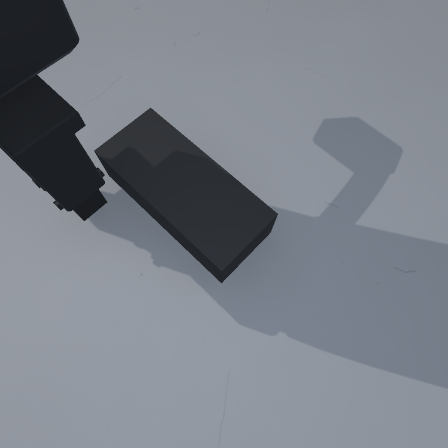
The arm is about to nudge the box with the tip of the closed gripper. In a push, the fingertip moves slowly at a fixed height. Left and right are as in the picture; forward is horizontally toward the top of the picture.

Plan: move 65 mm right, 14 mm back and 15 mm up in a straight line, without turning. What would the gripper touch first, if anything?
The box
